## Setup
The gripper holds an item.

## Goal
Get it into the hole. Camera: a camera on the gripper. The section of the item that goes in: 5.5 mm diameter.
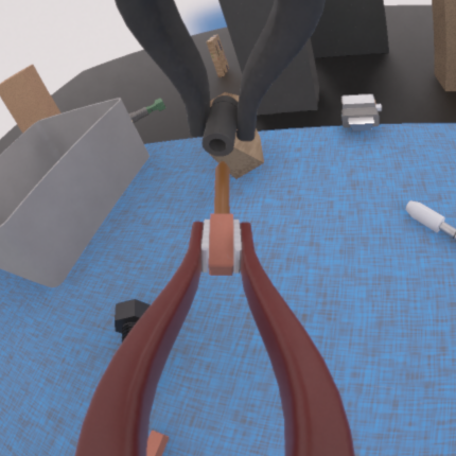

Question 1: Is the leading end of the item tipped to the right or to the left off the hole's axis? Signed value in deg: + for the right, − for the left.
-7

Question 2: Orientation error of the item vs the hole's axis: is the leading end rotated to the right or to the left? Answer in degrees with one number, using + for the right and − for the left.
-7

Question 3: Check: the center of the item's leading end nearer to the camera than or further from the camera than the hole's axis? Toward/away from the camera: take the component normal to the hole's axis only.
Further

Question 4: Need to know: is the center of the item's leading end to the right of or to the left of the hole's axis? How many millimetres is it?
Right, 3.1 mm

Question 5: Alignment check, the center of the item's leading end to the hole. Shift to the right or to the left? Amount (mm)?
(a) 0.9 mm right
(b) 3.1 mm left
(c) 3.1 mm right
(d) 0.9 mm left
b
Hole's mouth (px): [217, 145]
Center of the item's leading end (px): [222, 163]
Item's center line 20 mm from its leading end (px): [222, 203]
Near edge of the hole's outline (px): [218, 138]
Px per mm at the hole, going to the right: 2.6
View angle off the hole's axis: 42 degrees
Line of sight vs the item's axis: 46 degrees
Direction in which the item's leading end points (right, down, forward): [0.04, -0.80, 0.60]

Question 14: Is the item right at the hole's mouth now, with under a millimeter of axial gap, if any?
Yes
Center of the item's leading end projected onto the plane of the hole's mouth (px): [222, 162]
